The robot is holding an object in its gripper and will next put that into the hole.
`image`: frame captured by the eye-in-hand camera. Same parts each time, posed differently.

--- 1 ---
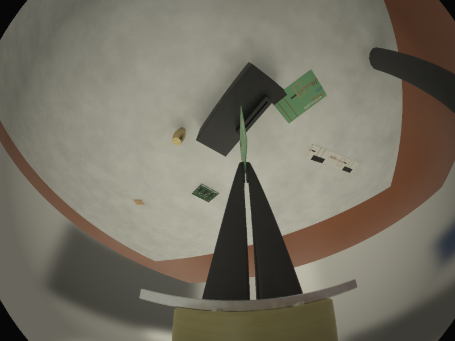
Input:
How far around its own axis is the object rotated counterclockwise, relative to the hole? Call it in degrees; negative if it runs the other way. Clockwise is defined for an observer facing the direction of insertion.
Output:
36
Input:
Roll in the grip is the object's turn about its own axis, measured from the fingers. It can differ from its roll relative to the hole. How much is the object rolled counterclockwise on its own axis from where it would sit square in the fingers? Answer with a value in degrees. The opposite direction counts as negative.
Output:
0
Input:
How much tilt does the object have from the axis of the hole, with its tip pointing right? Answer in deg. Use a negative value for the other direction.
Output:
0
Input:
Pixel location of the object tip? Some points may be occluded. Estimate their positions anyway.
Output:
(240, 125)
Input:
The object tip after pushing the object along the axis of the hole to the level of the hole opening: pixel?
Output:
(240, 124)
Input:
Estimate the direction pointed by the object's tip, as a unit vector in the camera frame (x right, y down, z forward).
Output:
[-0.01, -0.65, 0.76]

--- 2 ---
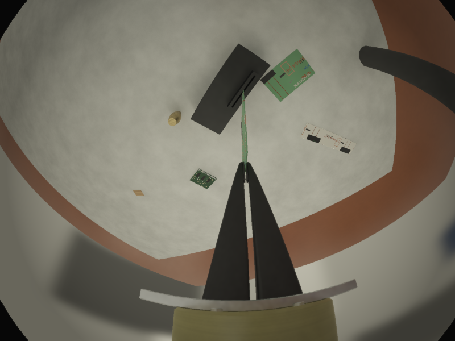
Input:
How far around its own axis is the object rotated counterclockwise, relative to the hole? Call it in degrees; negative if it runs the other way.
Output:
33
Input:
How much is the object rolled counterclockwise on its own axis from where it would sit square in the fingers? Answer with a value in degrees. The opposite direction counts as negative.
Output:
0
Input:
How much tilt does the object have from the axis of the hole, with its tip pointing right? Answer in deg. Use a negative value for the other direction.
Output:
1
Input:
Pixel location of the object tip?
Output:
(242, 108)
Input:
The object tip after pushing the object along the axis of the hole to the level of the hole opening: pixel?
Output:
(240, 100)
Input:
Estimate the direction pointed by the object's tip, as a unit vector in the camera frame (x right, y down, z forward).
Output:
[0.00, -0.86, 0.51]
